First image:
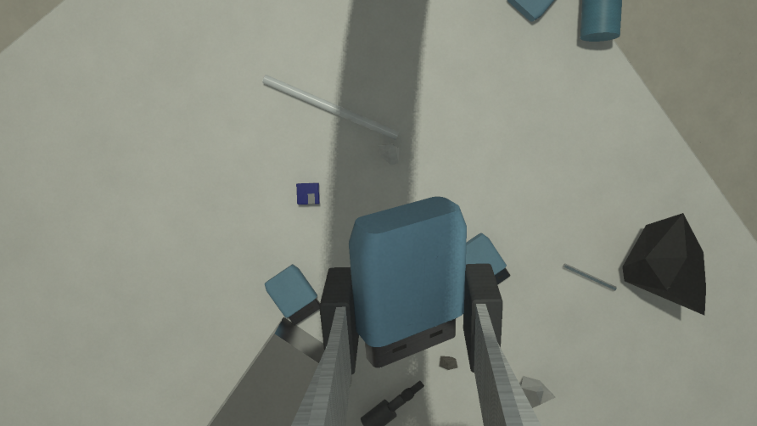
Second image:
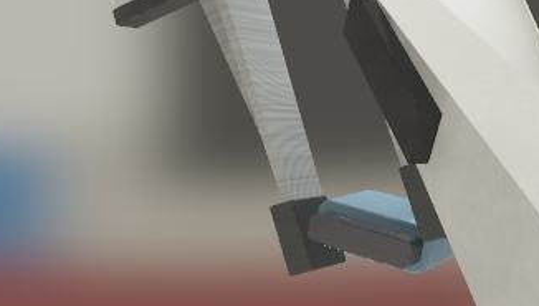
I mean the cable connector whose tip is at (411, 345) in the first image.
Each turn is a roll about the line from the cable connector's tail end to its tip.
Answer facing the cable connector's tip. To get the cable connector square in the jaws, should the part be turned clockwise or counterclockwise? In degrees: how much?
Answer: counterclockwise, 30 deg
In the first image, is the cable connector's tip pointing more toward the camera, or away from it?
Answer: away
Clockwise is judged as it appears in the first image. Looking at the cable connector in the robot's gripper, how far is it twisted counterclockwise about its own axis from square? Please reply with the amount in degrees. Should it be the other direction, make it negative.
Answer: 30
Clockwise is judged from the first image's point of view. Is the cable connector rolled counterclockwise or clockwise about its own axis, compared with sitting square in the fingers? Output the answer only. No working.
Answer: counterclockwise
